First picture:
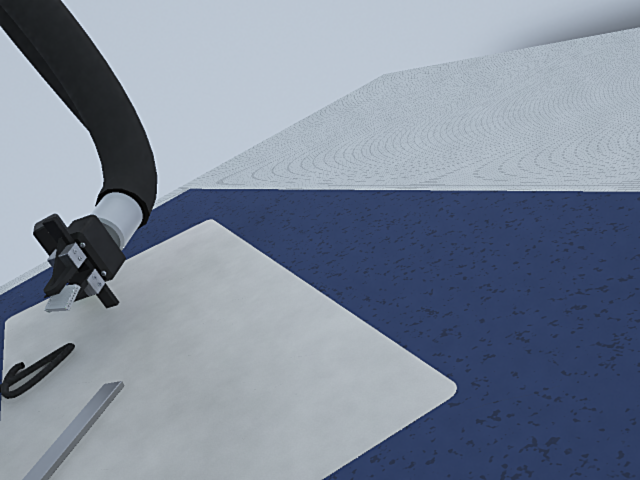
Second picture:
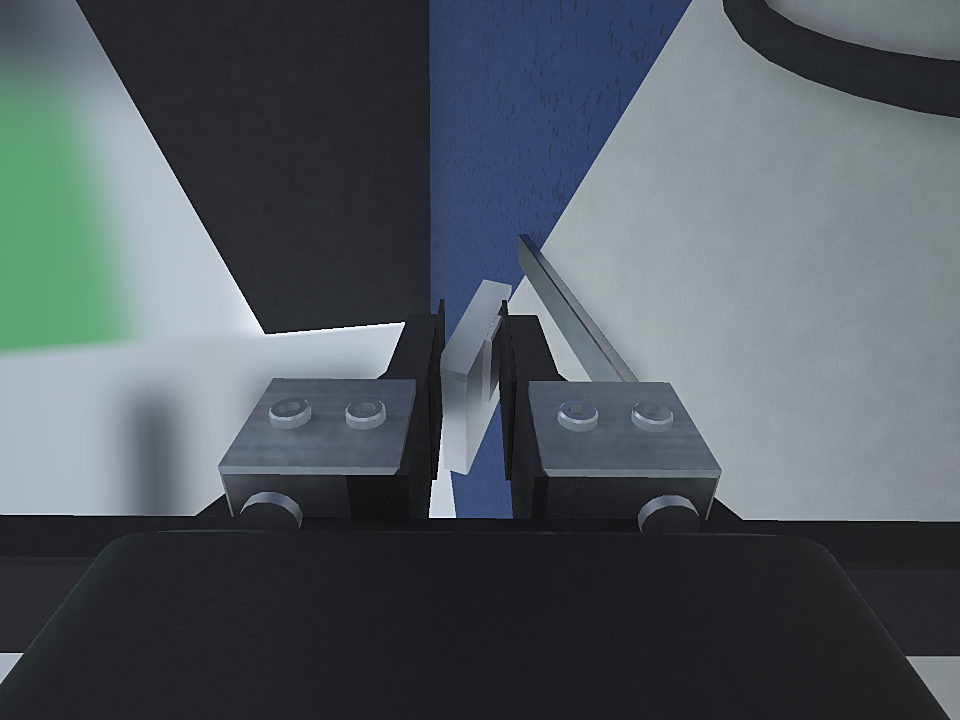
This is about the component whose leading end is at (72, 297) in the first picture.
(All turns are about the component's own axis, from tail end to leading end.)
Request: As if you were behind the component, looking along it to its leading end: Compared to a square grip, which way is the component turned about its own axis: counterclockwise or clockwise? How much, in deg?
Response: Clockwise, 19°
